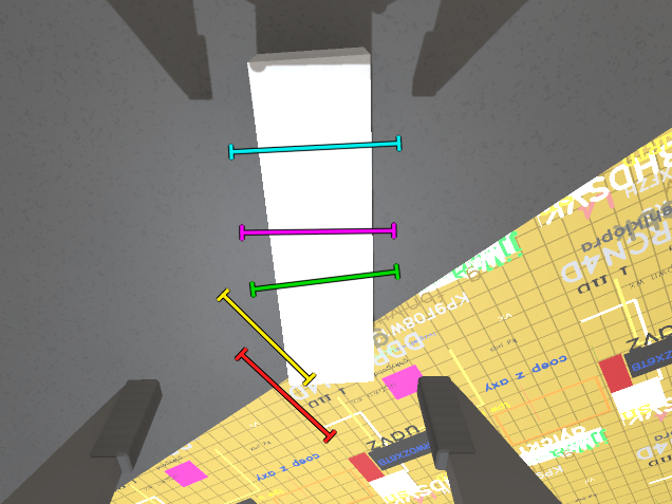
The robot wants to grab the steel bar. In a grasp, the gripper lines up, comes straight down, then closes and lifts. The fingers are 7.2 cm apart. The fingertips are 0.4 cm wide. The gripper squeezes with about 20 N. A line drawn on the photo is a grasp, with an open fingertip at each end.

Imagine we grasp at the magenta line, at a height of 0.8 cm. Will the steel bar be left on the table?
No
